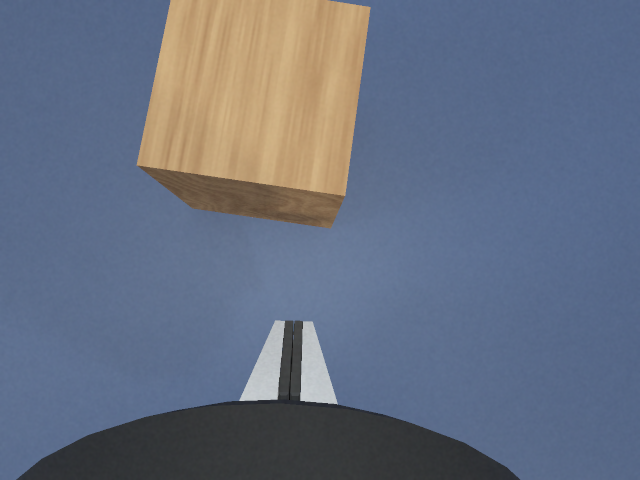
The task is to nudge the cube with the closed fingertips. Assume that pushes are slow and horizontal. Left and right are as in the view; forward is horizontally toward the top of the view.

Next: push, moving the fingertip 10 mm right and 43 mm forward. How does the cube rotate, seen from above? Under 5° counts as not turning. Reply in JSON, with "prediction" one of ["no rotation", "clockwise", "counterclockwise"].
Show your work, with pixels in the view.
The push goes from (293, 340) to (327, 191).
In the view, it goes mostly up.
The center of mass is at (266, 124). Projected to the push's height, it's at (267, 129).
The push's line passes right of the center of mass.
Pushing up, right of the center of mass, turns it counterclockwise.
Answer: {"prediction": "counterclockwise"}

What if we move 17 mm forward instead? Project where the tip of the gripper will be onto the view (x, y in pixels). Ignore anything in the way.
(293, 279)

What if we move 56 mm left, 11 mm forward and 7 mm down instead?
(102, 301)

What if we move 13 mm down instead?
(294, 335)
